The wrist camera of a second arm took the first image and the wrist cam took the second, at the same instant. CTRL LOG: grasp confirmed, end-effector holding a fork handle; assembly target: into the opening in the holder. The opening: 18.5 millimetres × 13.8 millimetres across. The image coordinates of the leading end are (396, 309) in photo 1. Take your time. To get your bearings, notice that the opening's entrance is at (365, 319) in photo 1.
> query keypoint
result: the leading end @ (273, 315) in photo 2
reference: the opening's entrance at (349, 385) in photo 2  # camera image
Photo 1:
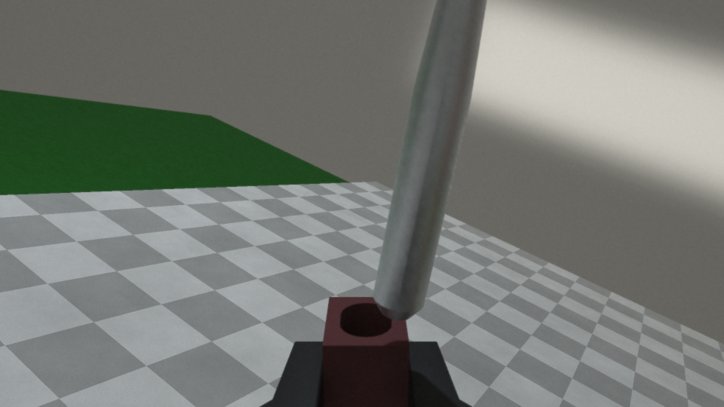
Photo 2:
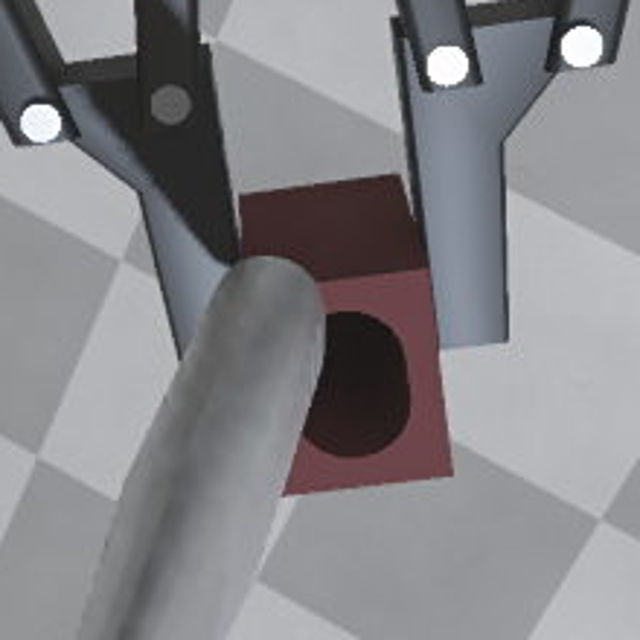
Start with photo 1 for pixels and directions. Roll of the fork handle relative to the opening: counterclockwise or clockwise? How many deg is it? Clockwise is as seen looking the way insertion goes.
Clockwise, 8 deg

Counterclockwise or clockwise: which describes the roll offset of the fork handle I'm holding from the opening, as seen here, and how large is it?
Clockwise, 8°.

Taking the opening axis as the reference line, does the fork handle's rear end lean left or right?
Right

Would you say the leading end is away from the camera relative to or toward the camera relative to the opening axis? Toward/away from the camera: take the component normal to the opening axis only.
Toward
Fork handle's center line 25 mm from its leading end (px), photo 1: (416, 211)
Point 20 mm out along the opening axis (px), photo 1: (365, 249)
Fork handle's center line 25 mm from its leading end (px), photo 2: (237, 407)
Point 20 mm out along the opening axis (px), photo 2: (360, 457)
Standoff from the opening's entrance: 10.0 mm
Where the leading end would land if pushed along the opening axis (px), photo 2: (271, 284)
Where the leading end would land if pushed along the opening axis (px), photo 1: (395, 346)

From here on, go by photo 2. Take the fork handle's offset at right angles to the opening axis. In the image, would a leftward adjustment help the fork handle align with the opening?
No
